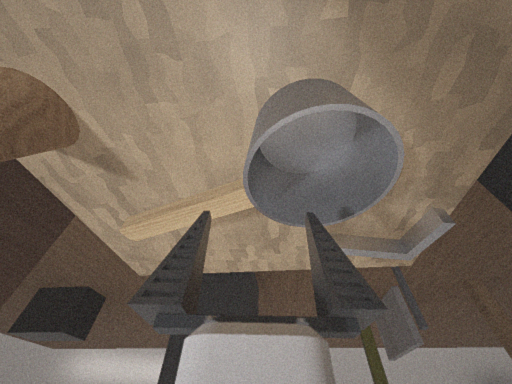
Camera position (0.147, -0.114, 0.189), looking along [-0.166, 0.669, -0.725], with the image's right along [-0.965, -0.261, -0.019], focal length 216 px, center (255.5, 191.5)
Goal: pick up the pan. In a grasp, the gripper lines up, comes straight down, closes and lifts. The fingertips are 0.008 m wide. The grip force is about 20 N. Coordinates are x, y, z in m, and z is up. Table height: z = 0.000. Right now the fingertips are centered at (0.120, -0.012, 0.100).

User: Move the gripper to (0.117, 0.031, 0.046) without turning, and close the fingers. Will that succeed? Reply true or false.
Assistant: false
